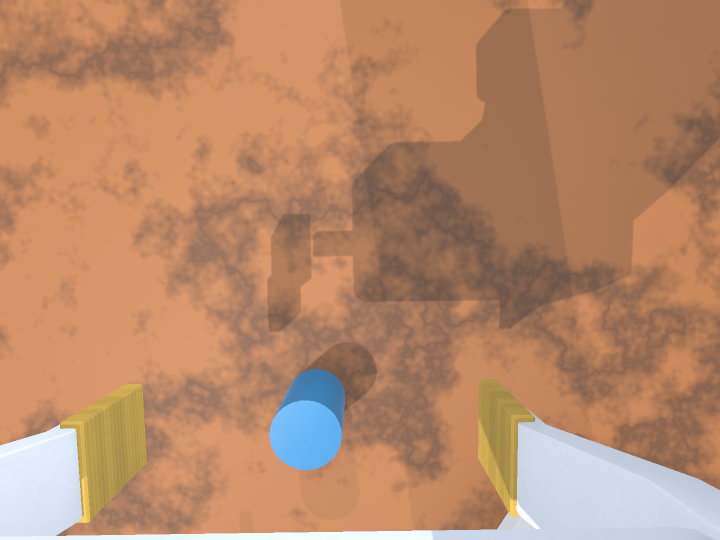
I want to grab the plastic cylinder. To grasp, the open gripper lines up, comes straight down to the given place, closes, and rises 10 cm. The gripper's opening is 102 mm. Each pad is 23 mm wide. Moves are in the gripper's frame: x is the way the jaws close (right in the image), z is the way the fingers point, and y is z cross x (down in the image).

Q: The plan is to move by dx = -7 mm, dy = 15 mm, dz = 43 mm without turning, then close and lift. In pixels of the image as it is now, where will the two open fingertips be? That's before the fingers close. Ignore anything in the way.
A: (192, 406) and (427, 403)

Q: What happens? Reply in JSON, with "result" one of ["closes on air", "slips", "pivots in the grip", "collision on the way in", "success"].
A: {"result": "success"}

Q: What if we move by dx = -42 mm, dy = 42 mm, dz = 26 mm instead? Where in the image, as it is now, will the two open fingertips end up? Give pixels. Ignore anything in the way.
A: (86, 494) and (347, 490)
